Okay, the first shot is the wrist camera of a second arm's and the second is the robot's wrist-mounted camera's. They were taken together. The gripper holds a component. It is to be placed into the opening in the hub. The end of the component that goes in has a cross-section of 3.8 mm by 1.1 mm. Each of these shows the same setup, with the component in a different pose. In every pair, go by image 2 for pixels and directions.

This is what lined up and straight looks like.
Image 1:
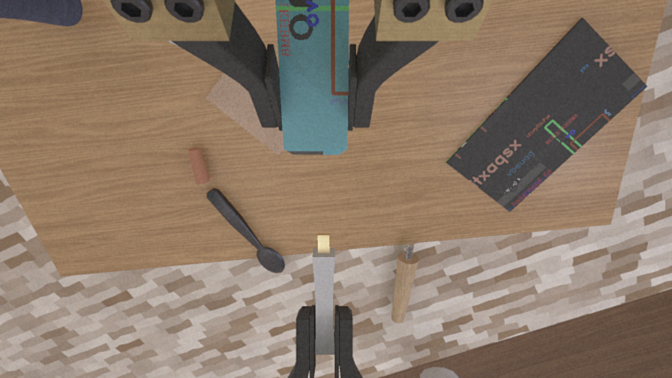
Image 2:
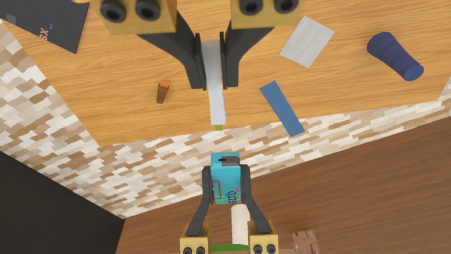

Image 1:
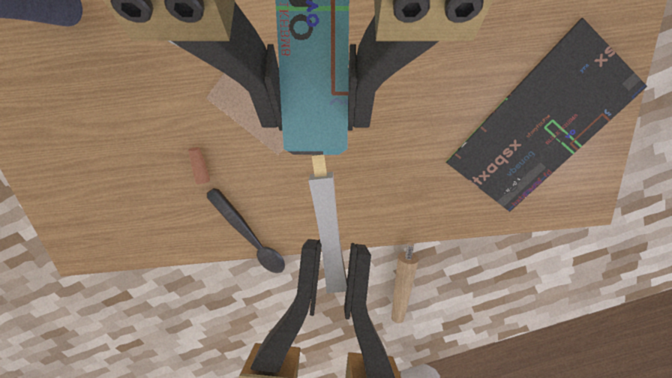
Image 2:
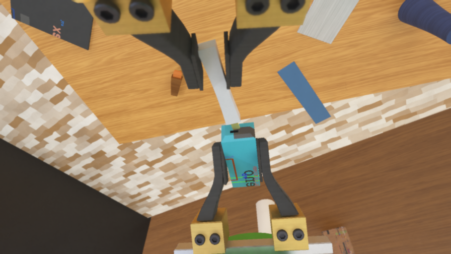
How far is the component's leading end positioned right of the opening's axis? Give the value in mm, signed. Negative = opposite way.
1.5

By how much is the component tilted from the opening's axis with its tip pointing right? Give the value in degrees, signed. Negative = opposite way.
6.9

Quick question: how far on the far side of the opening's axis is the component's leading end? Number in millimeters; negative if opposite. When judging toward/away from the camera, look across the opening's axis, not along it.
1.0

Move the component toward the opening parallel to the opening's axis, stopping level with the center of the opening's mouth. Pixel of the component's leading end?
(236, 129)

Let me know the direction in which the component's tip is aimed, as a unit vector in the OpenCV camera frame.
[0.27, 0.66, 0.70]

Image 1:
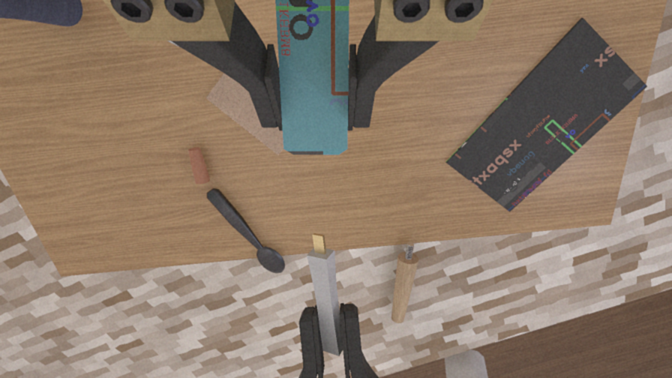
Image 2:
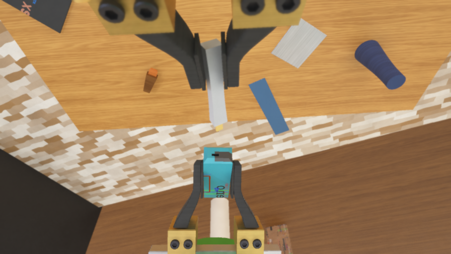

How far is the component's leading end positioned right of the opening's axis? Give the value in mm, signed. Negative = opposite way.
1.7

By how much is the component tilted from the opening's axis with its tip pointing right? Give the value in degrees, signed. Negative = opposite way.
5.7

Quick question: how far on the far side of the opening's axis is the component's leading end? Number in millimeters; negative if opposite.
-2.1

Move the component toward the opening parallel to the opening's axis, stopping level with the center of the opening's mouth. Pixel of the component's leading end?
(217, 157)

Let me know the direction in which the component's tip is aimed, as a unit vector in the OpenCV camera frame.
[0.05, 0.68, 0.73]

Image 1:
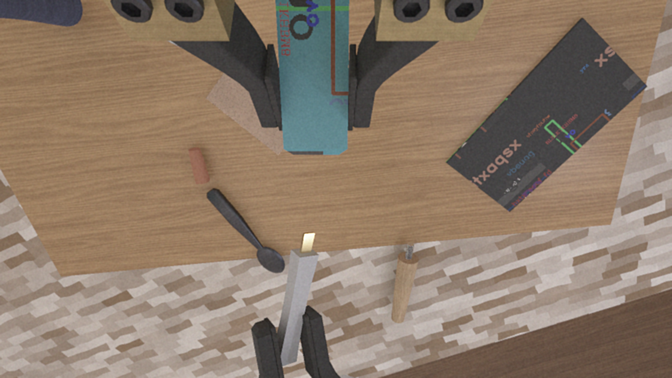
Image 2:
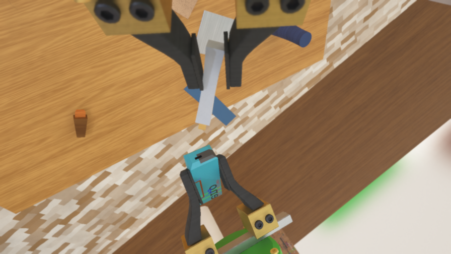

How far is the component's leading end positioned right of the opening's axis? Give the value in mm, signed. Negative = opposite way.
5.0

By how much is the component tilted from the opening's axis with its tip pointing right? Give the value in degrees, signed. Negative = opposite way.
-12.9

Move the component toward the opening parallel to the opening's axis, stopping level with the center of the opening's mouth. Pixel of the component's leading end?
(206, 157)

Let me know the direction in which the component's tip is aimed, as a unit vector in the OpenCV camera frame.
[-0.19, 0.66, 0.72]
